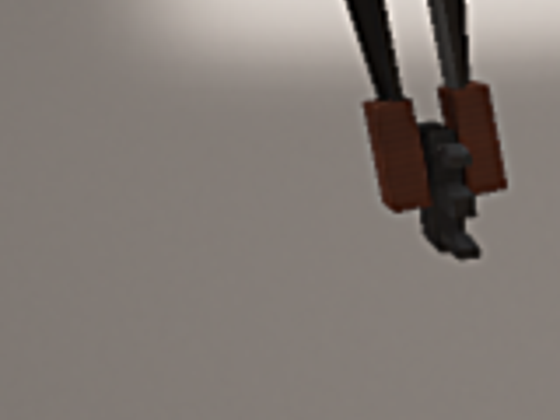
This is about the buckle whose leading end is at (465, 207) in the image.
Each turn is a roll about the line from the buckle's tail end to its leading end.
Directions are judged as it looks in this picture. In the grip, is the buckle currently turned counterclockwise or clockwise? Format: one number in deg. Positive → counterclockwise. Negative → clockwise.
-5
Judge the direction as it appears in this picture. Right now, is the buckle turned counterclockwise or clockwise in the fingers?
clockwise
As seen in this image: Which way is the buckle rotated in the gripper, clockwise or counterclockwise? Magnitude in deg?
clockwise, 5°
